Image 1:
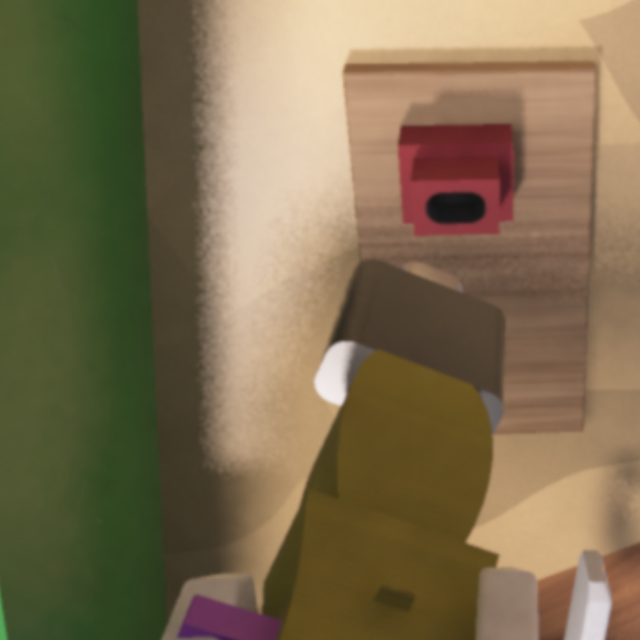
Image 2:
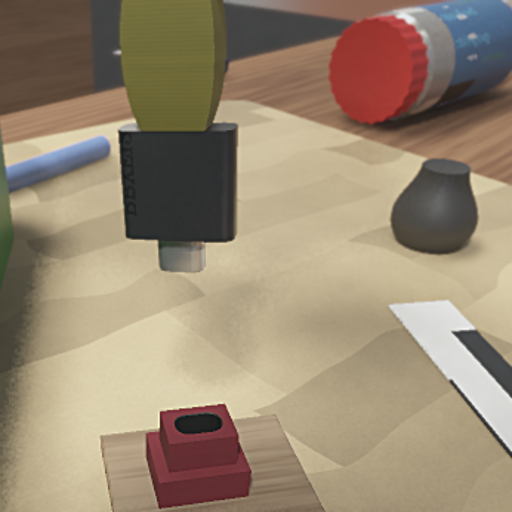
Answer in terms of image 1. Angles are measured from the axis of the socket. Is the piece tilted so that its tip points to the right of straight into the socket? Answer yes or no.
yes
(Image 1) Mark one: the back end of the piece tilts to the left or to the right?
left
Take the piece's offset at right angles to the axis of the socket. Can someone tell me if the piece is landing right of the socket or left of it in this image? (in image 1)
It's landing left of it.
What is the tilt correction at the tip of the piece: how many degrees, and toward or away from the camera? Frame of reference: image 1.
7° toward the camera
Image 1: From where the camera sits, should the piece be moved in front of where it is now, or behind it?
behind
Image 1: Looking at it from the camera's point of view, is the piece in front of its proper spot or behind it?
front
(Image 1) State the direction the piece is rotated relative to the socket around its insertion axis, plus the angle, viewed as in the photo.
clockwise, 25°
